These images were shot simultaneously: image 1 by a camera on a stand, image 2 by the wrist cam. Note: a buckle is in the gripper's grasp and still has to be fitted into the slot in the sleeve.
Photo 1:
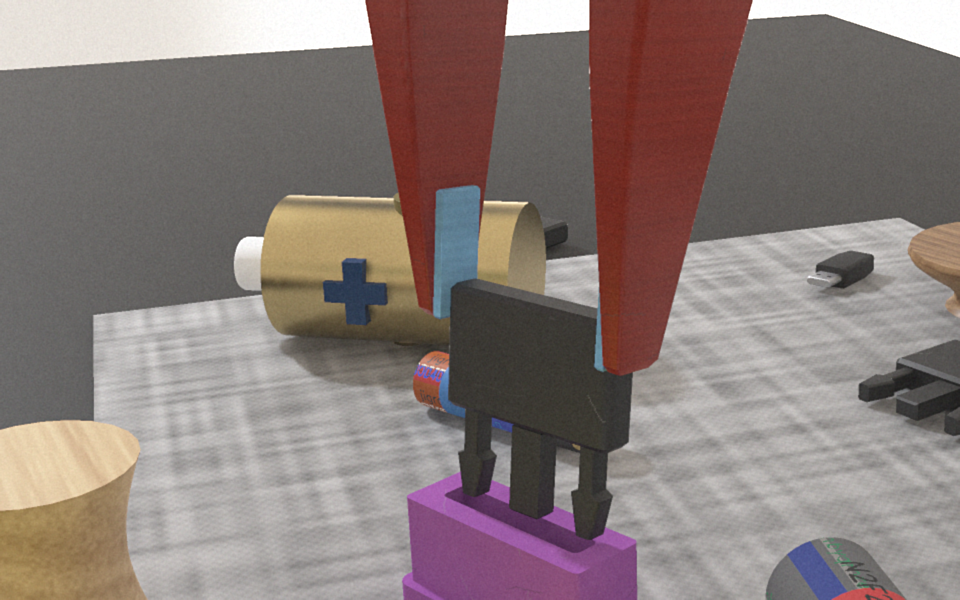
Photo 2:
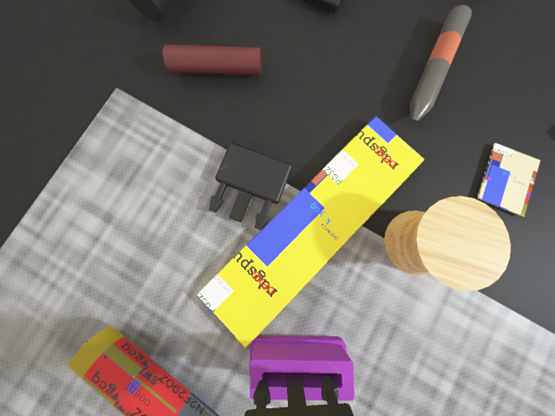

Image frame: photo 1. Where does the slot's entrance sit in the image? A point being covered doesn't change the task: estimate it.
(517, 517)

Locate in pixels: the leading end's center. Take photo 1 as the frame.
(531, 512)

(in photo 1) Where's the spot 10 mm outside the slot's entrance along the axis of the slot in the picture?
(515, 467)

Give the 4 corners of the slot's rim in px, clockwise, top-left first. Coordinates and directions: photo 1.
(441, 495), (464, 484), (598, 542), (575, 554)

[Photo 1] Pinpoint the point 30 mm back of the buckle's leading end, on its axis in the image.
(537, 351)

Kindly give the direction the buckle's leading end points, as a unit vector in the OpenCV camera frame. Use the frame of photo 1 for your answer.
[-0.03, 0.97, 0.26]

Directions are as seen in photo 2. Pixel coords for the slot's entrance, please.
(302, 380)

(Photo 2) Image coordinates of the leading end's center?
(294, 383)

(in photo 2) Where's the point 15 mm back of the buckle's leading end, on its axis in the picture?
(297, 411)

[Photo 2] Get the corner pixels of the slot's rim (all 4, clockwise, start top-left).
(262, 372), (342, 373), (342, 388), (261, 386)

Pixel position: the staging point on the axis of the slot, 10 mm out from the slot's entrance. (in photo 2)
(304, 394)

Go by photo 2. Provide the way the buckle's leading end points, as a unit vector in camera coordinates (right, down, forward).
[0.00, 0.03, 1.00]

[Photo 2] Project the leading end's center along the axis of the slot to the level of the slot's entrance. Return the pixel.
(294, 380)

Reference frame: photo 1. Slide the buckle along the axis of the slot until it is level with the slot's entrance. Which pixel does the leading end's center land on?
(531, 523)

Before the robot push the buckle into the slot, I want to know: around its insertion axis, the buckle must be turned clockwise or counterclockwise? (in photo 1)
Clockwise

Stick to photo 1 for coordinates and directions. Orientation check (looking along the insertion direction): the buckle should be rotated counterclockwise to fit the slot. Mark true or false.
False

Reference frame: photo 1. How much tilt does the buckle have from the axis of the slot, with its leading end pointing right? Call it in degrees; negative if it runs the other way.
-4

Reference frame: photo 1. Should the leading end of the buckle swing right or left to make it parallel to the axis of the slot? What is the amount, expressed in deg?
right, 4°

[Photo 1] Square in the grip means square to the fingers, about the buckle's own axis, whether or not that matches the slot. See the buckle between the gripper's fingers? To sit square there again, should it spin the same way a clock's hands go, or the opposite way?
It should spin the same way as a clock's hands, by 5°.

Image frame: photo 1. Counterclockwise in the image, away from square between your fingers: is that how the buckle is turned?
Yes

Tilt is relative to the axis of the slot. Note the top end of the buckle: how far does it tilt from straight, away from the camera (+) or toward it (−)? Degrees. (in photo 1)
4°

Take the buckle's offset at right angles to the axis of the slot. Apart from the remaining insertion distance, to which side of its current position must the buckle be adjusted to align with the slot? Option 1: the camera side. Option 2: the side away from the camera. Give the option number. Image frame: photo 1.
2

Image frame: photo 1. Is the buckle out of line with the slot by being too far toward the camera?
Yes

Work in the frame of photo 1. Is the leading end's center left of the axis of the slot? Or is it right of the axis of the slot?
right

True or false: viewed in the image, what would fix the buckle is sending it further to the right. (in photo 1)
False

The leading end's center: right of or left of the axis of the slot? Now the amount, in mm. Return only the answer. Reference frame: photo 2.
left, 3.4 mm

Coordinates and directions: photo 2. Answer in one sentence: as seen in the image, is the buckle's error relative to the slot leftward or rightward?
Its error is leftward.
